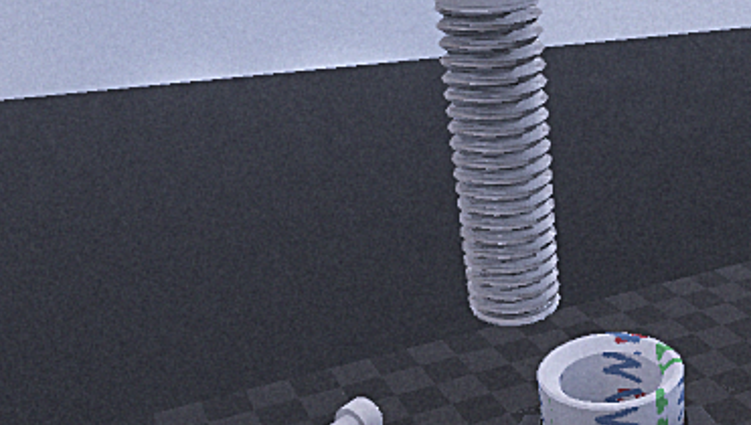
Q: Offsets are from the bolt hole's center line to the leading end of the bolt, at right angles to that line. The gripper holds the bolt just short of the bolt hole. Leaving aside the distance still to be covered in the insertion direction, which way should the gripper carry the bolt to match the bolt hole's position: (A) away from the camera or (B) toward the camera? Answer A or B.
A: B

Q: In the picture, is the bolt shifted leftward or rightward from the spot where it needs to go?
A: It's shifted leftward.

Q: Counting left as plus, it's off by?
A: 14.6 mm

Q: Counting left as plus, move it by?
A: -14.6 mm

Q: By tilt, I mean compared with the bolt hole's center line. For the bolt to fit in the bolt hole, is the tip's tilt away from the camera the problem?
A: Yes

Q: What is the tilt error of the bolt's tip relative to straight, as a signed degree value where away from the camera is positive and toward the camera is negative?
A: +2.4°
